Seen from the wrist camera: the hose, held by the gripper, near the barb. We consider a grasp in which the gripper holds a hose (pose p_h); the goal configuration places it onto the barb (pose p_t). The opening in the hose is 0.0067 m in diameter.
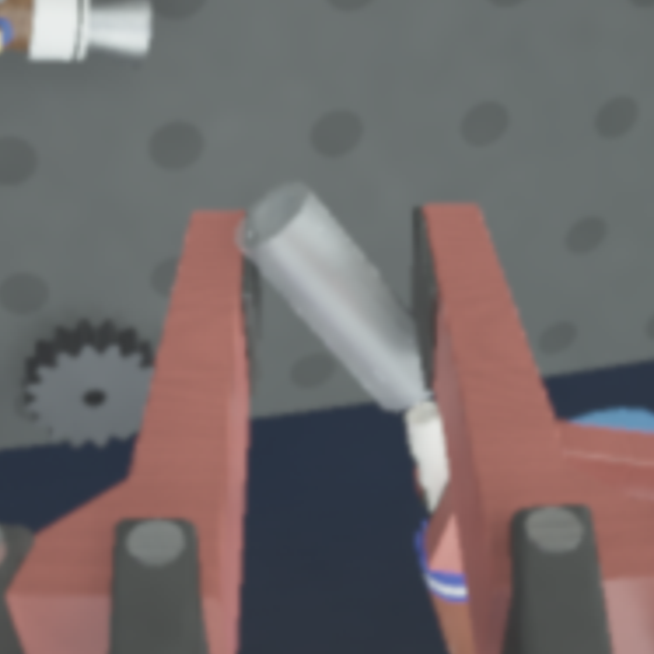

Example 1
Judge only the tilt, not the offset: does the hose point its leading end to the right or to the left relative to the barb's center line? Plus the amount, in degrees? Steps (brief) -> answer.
Leading end at (412, 379)
30 mm back along its center line: (276, 221)
If it were straight, that would be at (355, 184)
The difference has a component of 86.5 px to the left
At about 8.71 px/mm, that's 86.5 / 8.71 = 9.9 mm
Its tail end leans asin(9.9 / 30) = 19° that way, so its leading end points to the right
Final answer: 19 degrees right
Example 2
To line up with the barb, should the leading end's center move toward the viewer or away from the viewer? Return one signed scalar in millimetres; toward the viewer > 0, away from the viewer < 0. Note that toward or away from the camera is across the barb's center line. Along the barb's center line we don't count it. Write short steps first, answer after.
Leading end at (412, 379), barb at (423, 414)
Gap along the axis ≈ 16.3 mm
Pushed straight on, it lands at (437, 464)
Its miss has a component of 52.3 px toward the viewer
Scale that way ≈ 4.77 px/mm
Offset = 52.3 / 4.77 = 11.0 mm
Final answer: -11.0
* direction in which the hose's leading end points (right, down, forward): [0.58, 0.65, 0.49]
